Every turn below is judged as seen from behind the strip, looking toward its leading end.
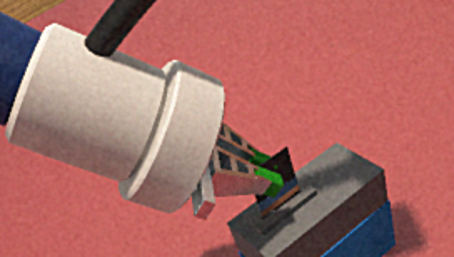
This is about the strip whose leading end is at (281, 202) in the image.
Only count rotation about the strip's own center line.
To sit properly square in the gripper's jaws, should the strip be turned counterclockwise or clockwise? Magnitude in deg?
clockwise, 26°
